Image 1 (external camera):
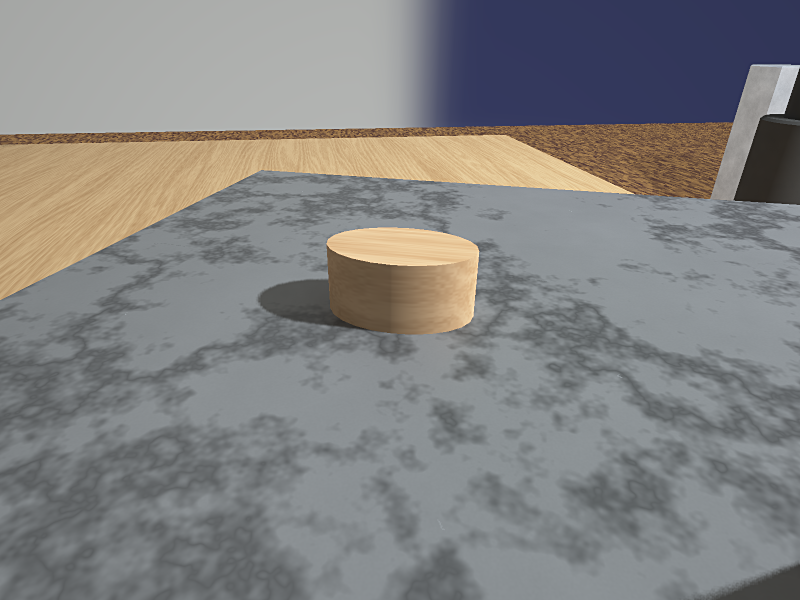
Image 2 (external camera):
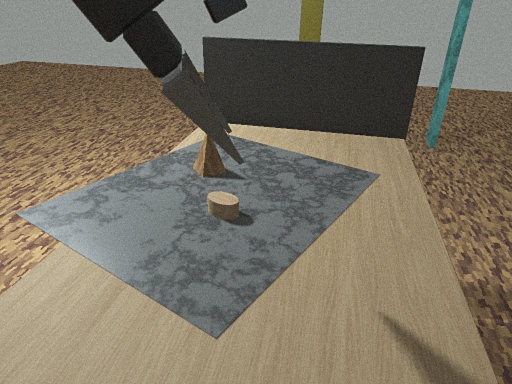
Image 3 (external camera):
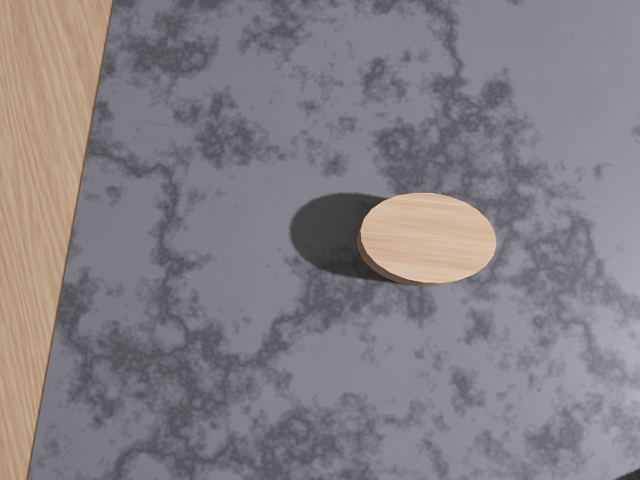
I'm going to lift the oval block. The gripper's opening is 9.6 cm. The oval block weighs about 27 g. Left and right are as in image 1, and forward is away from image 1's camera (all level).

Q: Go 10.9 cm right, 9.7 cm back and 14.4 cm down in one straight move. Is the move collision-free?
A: Yes.
